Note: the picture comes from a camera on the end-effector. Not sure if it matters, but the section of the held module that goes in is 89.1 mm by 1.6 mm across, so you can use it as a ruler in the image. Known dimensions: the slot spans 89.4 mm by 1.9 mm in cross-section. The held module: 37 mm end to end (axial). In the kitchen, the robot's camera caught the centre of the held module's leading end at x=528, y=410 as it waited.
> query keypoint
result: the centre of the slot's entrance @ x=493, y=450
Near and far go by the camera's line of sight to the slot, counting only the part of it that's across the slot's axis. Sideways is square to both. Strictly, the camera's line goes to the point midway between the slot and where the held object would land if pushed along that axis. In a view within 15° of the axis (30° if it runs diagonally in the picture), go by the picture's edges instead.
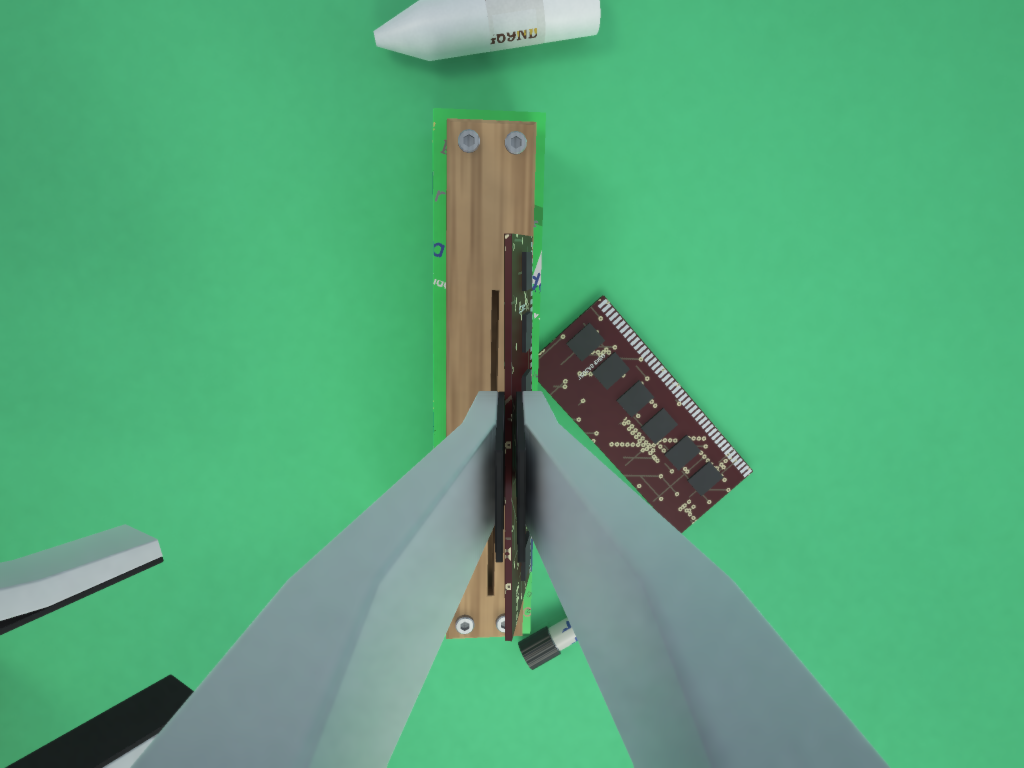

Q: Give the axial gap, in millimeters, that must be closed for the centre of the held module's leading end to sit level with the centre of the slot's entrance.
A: 12.5 mm

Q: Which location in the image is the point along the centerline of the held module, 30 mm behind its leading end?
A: x=512, y=440

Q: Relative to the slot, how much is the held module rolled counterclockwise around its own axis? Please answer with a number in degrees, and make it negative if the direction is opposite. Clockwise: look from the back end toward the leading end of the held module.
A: 1.3

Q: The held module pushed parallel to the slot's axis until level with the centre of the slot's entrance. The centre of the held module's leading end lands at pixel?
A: x=522, y=399

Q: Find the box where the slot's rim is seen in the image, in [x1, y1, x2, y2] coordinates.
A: [487, 297, 499, 589]

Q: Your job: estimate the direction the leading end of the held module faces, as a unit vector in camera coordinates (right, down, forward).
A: [0.14, -0.19, 0.97]

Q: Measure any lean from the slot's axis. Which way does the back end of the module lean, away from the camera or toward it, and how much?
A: Toward the camera, 6.6 degrees.

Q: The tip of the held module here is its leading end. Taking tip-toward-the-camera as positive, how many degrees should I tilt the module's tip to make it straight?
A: 6.6 degrees

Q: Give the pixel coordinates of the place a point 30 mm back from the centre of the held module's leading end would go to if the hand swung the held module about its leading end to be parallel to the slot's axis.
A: x=546, y=443

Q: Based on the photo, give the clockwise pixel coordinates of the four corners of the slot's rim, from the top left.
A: x=492, y=297, x=499, y=297, x=493, y=589, x=487, y=589

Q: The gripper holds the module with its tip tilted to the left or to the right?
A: The tip is tilted to the right.

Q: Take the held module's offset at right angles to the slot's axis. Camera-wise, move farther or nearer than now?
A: Farther

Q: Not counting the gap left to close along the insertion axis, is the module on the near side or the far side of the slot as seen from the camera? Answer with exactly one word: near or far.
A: near

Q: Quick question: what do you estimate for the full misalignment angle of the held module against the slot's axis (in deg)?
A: 14.5 degrees
